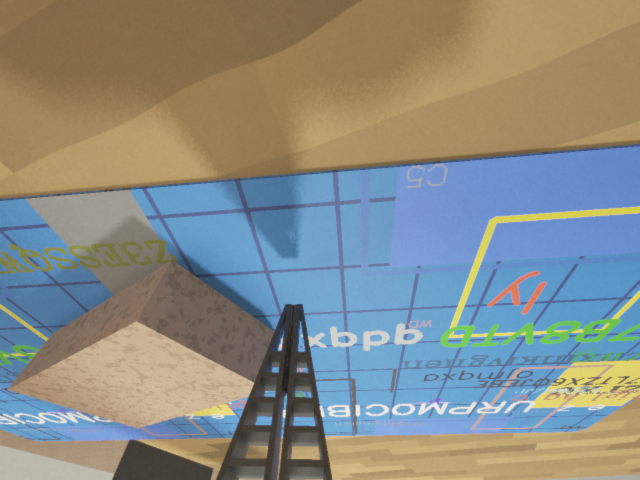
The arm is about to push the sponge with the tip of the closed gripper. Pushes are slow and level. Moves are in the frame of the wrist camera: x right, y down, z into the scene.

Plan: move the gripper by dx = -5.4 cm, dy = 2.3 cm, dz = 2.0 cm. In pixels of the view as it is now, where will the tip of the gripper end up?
(185, 345)

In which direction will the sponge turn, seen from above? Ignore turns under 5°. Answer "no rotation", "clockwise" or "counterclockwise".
no rotation

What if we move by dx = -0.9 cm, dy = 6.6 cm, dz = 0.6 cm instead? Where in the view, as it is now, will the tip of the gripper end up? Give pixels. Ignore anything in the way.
(275, 459)

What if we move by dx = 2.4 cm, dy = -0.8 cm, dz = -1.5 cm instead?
(360, 293)

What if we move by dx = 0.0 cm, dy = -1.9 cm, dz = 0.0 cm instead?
(294, 260)
